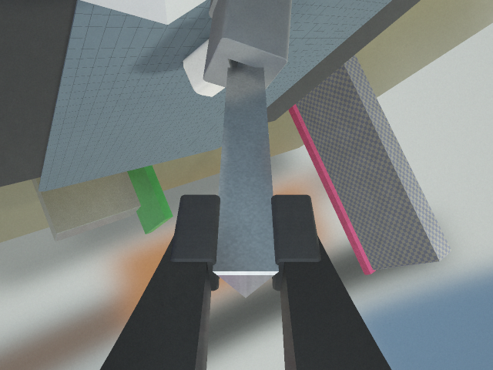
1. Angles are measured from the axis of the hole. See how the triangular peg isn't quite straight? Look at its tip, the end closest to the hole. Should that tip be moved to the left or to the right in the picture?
Right
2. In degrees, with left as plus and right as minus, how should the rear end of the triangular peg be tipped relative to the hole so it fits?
+3°
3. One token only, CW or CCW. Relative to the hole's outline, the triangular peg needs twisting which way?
CW
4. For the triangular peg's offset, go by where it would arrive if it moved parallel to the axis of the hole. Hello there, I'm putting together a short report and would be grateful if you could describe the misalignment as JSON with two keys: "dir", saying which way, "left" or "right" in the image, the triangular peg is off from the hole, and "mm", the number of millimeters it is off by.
{"dir": "right", "mm": 1.5}
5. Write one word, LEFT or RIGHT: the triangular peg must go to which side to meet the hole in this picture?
LEFT
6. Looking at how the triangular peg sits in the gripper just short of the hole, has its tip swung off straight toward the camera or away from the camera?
Its tip has swung 26° away from the camera.
